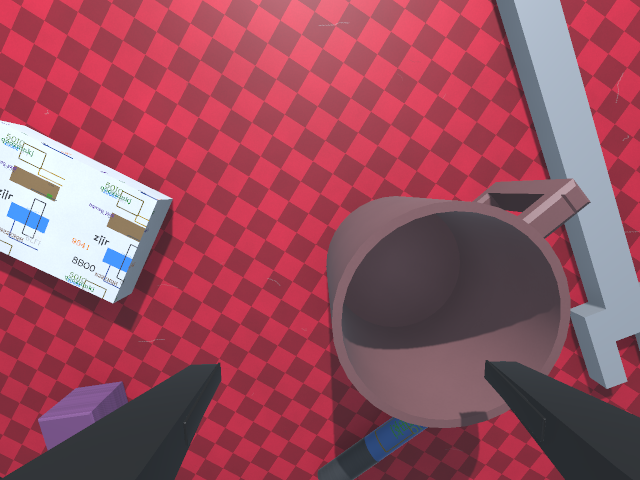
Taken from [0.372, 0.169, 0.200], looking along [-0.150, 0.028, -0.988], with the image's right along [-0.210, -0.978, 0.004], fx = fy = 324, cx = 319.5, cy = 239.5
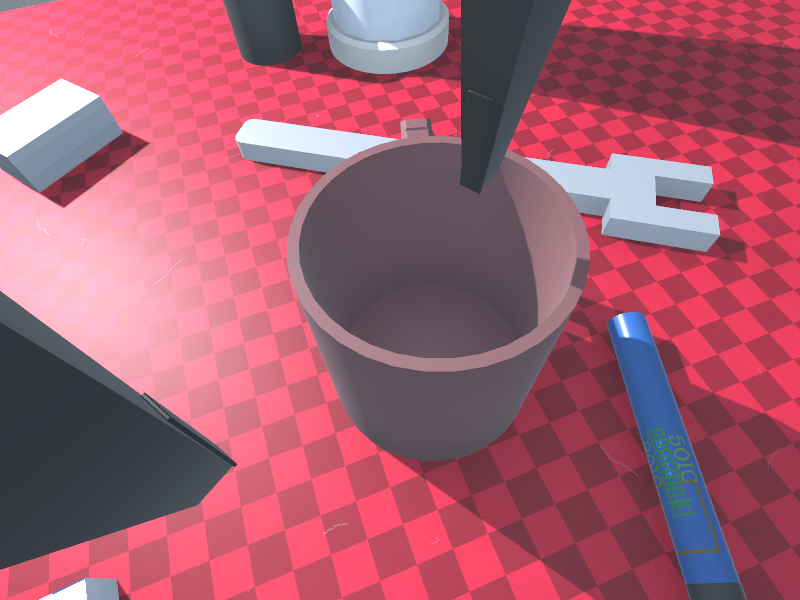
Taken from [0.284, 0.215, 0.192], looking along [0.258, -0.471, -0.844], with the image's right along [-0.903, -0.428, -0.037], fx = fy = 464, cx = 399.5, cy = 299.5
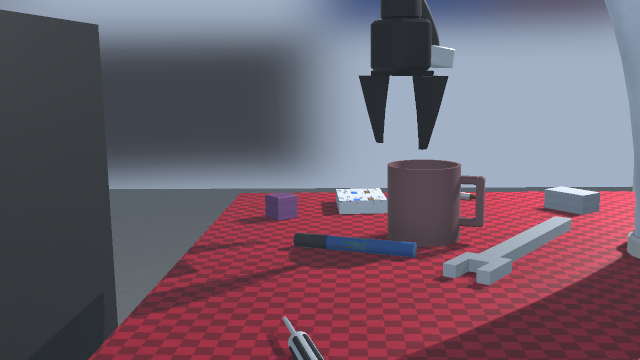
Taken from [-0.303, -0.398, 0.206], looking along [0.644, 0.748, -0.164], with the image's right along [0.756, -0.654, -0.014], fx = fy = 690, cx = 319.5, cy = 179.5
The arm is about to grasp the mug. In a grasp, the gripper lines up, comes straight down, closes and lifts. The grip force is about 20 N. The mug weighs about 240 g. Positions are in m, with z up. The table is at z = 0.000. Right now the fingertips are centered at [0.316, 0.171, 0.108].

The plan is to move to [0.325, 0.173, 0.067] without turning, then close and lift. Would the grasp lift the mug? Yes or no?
Yes

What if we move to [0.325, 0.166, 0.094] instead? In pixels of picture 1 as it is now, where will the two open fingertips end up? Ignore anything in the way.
[239, 325] and [475, 323]

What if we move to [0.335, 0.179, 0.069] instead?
[217, 284] and [411, 282]

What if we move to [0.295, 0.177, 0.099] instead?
[225, 417] and [460, 414]

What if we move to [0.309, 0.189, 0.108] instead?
[169, 403] and [428, 401]

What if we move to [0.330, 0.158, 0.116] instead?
[243, 334] and [539, 331]

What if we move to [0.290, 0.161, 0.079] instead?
[281, 387] and [481, 385]

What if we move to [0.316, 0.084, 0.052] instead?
[436, 269] and [608, 267]

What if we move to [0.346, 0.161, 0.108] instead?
[228, 273] and [504, 271]
